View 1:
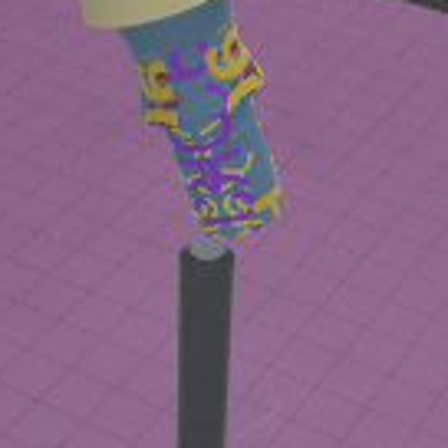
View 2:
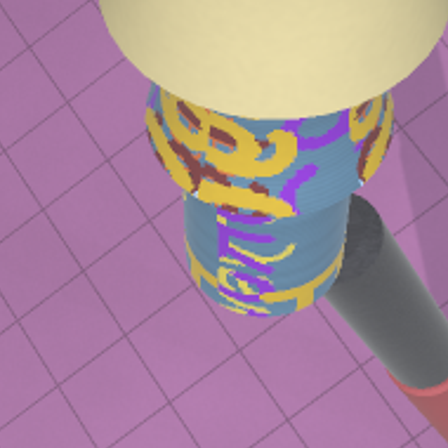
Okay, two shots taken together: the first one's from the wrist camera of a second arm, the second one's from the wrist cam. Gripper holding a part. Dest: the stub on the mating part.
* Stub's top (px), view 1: (207, 248)
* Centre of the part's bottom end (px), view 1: (242, 215)
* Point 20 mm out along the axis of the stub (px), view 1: (210, 149)
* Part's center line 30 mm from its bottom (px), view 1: (185, 48)
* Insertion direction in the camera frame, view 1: [-0.04, 0.76, 0.65]
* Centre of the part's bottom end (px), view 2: (264, 249)
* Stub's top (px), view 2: (331, 232)
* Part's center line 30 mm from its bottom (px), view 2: (271, 53)
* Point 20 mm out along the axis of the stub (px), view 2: (280, 164)
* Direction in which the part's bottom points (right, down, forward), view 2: [0.04, 0.53, 0.85]
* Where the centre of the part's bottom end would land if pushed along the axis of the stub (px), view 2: (287, 274)
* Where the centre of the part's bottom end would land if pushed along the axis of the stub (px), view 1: (240, 257)

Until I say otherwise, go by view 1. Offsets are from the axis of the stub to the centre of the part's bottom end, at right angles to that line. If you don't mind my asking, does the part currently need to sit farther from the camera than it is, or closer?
farther

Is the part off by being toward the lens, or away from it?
Toward the lens, 2.3 mm.

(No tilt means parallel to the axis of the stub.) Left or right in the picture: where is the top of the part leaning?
Left

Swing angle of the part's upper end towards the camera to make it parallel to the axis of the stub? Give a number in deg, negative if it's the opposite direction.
9

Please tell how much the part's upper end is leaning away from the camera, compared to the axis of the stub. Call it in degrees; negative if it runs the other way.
9
